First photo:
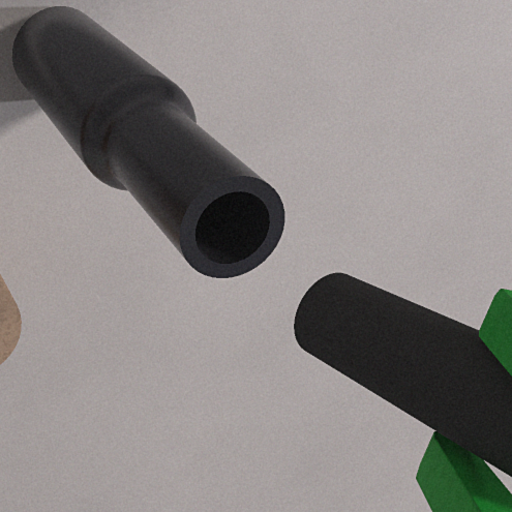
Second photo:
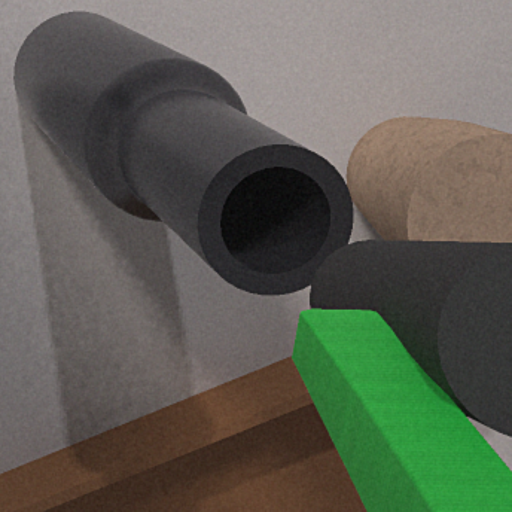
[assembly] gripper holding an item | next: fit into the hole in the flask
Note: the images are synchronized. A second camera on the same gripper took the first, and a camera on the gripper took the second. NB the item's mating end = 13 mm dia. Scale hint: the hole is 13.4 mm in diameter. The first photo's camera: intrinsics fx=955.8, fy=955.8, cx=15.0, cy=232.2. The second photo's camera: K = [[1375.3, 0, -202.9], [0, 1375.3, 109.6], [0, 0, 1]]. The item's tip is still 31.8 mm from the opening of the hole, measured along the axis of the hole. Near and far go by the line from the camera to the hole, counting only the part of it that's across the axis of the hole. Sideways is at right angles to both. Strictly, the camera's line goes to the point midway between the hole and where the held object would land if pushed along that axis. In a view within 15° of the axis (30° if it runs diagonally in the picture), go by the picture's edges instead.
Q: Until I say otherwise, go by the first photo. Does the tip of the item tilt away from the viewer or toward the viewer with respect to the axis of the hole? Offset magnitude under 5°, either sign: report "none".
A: toward

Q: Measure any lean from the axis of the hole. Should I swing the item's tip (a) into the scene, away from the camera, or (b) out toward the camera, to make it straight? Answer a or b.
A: a

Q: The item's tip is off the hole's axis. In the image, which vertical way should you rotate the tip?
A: Up

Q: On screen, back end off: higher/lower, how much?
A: Higher, 14°

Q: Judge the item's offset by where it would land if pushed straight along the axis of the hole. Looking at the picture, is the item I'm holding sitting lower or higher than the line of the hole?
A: higher

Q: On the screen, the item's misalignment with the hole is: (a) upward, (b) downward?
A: (a) upward
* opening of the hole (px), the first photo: (232, 228)
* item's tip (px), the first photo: (327, 313)
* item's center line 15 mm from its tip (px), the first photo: (413, 357)
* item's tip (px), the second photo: (373, 301)
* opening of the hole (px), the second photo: (275, 220)
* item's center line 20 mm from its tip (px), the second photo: (440, 317)
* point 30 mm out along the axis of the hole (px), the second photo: (377, 295)
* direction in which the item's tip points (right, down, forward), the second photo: [0.13, 0.07, 0.99]
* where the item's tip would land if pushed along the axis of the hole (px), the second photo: (265, 220)
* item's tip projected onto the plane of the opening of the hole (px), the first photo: (234, 222)

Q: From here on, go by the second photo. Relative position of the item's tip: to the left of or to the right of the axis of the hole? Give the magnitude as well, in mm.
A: left, 1.2 mm

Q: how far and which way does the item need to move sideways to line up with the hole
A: 1.2 mm right
